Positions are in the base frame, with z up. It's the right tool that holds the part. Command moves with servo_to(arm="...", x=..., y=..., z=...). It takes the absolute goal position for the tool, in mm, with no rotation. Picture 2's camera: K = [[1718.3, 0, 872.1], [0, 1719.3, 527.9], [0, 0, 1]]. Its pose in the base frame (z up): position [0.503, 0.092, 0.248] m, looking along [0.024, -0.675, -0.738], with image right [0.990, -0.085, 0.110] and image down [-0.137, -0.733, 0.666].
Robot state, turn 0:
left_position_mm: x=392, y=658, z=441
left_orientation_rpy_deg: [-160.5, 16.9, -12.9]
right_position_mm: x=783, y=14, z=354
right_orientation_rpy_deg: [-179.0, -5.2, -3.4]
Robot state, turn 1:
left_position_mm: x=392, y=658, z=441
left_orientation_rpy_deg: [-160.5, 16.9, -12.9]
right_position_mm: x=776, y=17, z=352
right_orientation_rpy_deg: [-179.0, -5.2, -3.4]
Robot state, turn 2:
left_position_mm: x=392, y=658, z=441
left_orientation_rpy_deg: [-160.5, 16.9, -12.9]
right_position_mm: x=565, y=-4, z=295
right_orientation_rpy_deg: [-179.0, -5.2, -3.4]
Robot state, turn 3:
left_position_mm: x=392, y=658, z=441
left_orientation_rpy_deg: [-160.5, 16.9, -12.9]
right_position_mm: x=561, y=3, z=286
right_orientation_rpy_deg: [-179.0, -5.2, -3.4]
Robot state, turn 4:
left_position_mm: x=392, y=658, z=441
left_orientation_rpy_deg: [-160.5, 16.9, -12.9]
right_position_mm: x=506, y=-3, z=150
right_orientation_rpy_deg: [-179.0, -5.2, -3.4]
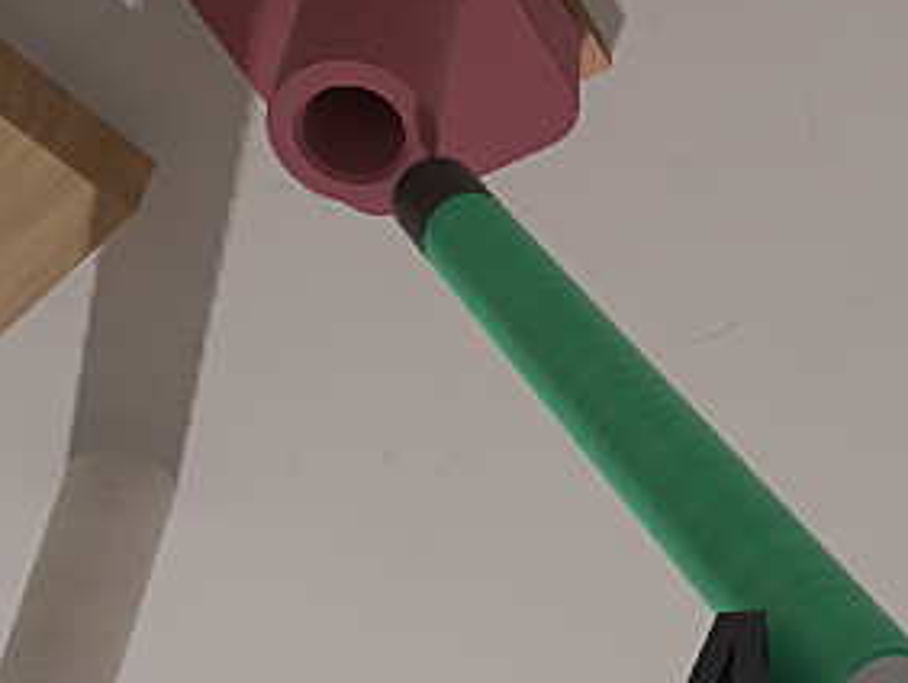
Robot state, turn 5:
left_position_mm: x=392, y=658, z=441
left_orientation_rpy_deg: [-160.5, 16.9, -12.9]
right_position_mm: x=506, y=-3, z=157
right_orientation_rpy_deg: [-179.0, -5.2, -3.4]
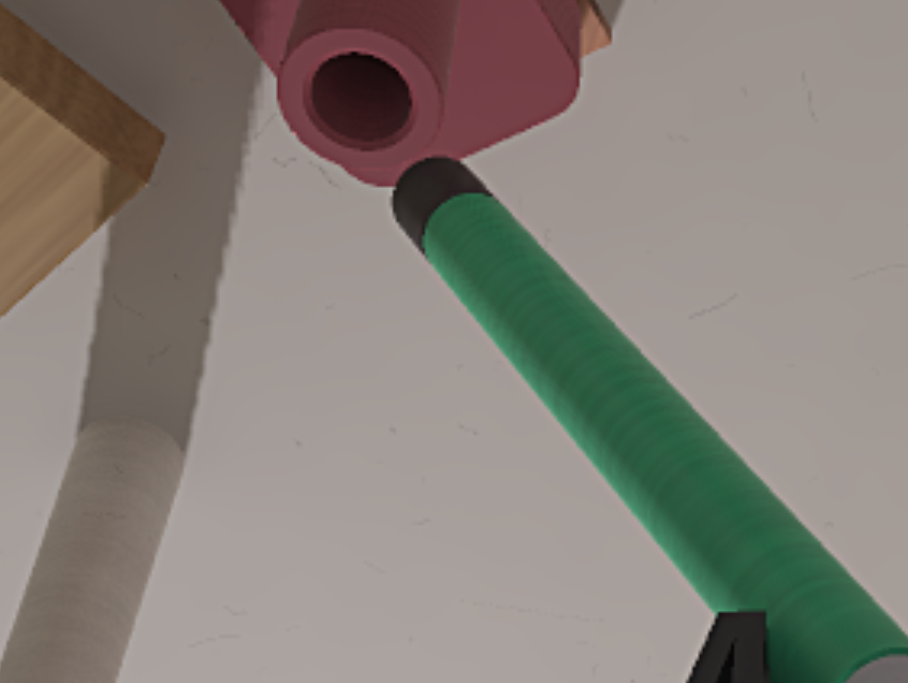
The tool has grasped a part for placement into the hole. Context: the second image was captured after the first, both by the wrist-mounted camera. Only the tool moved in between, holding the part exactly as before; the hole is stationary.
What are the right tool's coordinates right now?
x=506, y=-3, z=157
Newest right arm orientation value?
[-179.0, -5.2, -3.4]
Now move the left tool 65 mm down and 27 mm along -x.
servo_to(arm="left", x=365, y=658, z=376)
